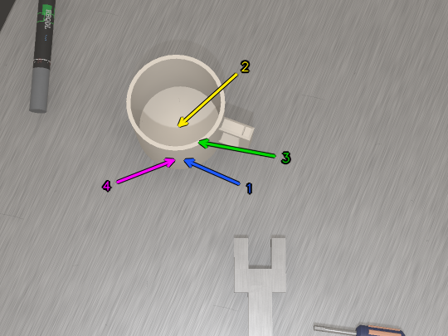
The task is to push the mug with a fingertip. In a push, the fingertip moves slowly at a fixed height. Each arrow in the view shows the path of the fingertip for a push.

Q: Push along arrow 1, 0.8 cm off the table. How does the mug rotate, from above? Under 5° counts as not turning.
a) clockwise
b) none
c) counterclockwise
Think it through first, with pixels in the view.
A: The push goes from (238, 183) to (185, 160).
In the view, it goes mostly left.
The center of mass is at (184, 119). Projected to the push's height, it's at (185, 126).
The push's line passes below the center of mass.
Pushing left, below the center of mass, turns it clockwise.
Answer: a
